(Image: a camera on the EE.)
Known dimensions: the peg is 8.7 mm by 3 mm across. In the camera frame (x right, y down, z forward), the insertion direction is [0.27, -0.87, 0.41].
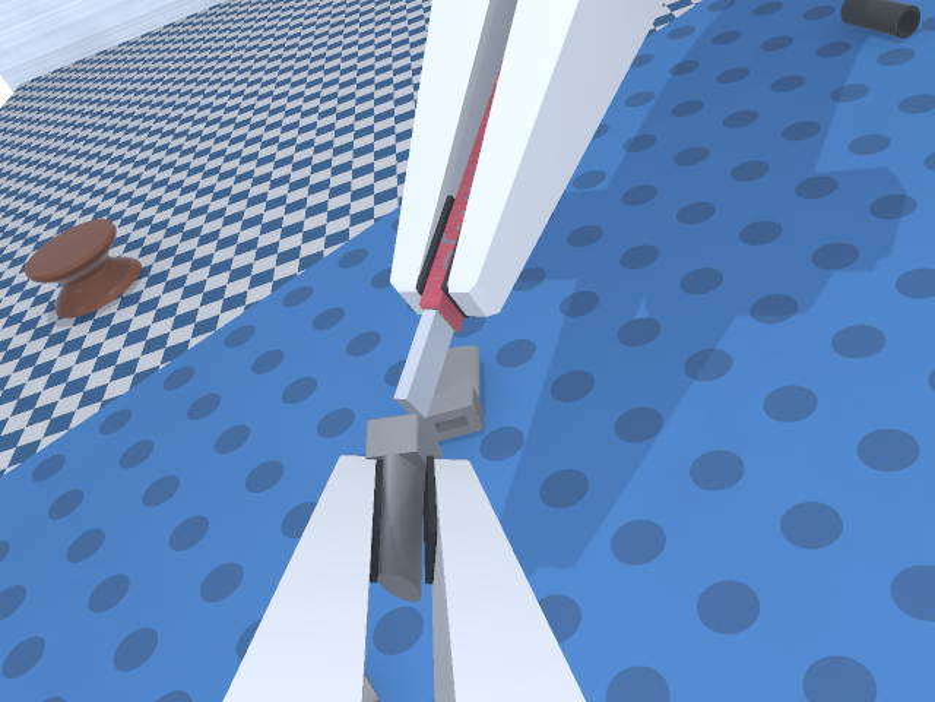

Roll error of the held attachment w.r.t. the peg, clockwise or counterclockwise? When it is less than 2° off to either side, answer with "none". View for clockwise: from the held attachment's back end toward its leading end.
Clockwise
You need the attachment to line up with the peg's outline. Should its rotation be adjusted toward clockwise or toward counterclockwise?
It should be adjusted toward counterclockwise.
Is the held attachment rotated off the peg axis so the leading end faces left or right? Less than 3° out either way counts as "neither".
Left
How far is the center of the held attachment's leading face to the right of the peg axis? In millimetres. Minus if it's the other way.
0.7
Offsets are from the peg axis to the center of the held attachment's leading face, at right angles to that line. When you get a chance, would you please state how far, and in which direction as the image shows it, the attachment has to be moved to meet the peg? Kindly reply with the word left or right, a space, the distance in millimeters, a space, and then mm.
left 0.7 mm
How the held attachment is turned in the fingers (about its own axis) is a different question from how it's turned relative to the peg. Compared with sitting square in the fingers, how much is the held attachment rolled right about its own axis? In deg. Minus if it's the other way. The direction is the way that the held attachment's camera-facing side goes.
-21.4
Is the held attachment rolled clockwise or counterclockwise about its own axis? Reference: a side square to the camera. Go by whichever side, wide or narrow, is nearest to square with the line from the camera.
Counterclockwise
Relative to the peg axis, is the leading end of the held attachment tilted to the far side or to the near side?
Far side
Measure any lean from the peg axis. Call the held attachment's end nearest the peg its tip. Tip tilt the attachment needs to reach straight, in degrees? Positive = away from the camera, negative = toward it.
-10.3°
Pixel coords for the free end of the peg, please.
x=410, y=408
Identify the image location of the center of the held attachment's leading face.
x=405, y=434
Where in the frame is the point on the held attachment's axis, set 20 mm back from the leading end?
x=402, y=530
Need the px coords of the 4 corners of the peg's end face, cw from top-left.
x=393, y=398, x=406, y=399, x=426, y=418, x=413, y=417
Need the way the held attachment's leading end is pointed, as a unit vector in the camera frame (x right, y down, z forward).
[-0.01, -0.84, 0.54]
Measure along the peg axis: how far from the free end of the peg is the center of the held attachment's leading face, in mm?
5.3 mm
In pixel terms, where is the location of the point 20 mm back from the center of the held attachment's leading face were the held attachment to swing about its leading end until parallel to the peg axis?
x=374, y=530
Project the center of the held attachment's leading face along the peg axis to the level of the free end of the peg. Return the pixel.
x=413, y=410
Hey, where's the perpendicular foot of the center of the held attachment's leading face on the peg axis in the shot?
x=402, y=432
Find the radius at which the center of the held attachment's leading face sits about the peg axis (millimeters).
0.8
